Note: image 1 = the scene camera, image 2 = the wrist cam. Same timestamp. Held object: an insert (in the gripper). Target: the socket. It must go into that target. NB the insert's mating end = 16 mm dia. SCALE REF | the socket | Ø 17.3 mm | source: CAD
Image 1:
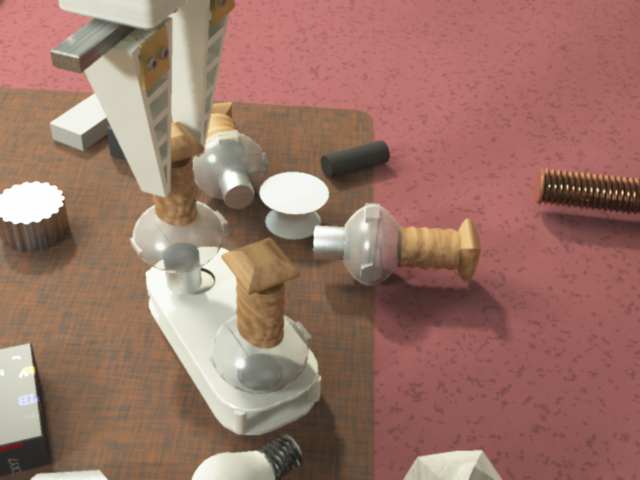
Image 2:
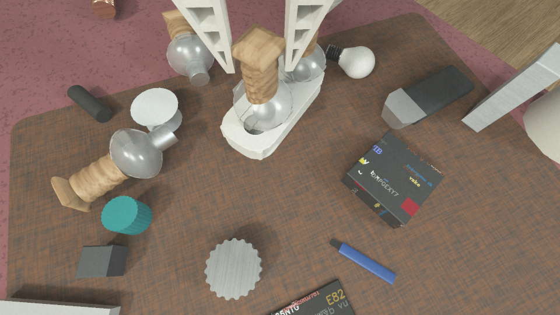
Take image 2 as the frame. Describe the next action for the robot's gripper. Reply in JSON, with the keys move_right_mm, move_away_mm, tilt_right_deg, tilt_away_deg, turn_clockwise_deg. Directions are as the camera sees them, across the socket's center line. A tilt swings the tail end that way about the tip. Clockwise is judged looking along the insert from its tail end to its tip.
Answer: {"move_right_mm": -7.5, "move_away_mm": 1.6, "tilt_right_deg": 1, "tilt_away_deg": 3, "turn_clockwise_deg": 0}
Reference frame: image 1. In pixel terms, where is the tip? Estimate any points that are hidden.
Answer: [184, 283]
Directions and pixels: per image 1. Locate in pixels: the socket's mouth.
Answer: [195, 280]
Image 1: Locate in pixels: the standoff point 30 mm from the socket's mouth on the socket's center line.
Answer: [192, 230]
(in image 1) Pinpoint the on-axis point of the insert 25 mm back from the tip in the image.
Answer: [179, 240]
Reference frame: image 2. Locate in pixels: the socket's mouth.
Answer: [255, 124]
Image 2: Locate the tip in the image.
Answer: [265, 122]
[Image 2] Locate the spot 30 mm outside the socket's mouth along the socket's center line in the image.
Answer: [252, 100]
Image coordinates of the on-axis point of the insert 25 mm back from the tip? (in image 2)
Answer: [263, 104]
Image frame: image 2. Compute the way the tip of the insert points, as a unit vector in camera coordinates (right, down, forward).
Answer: [-0.01, 0.36, 0.93]
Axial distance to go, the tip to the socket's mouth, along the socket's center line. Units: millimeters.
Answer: 3.9 mm
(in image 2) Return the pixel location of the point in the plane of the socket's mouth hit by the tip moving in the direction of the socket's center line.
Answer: [265, 125]
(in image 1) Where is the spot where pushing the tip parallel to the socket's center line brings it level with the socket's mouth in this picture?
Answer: [184, 290]
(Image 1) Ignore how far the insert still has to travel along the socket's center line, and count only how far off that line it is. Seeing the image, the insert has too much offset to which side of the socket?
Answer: The left
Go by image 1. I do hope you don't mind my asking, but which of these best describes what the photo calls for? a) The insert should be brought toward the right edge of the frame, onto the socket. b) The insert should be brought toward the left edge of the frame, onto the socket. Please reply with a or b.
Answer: a
